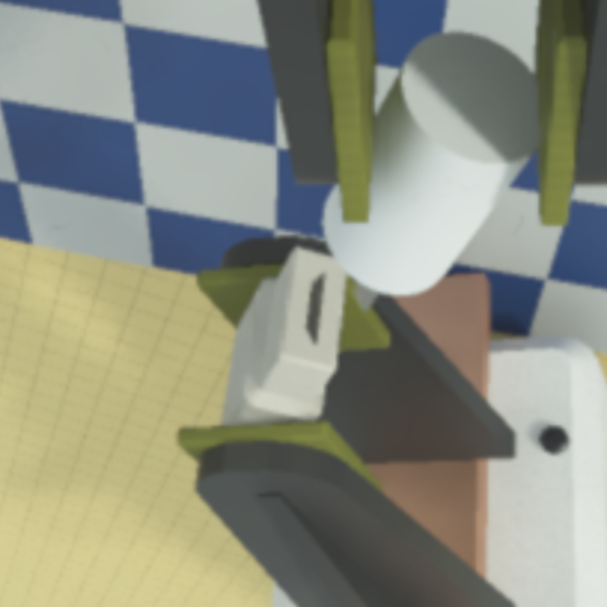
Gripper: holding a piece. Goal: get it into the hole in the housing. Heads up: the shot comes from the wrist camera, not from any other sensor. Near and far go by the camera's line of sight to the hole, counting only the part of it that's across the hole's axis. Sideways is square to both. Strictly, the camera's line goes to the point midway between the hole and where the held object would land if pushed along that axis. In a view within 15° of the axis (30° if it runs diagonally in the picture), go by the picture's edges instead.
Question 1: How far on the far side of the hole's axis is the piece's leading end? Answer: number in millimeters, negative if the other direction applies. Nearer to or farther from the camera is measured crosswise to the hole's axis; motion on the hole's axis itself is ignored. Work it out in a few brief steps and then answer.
Leading end at (363, 270), hole at (315, 306)
Gap along the axis ≈ 19.0 mm
Pushed straight in, it lands at (309, 353)
Its miss has a component of 42.8 px to the near side
Scale that way ≈ 7.22 px/mm
Offset = 42.8 / 7.22 = 5.9 mm
Answer: -5.9
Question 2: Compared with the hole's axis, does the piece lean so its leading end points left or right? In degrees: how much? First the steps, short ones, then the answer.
Leading end at (363, 270)
30 mm back along its center line: (475, 96)
If it were straight, that would be at (475, 96)
The difference has a component of 0.0 px left
At about 11.63 px/mm, that's 0.0 / 11.63 = 0.0 mm
Its tail end leans asin(0.0 / 30) = 0° that way
Answer: 0°
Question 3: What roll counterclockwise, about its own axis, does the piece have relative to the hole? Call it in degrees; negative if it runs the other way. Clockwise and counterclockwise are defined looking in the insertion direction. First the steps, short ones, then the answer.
Across its leading end, its midline runs from (357, 269) to (369, 272)
Matched to the hole, that would run from (357, 269) to (369, 272)
So it's rolled about 0°
Answer: 0
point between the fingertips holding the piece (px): (454, 139)
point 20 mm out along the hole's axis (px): (370, 215)
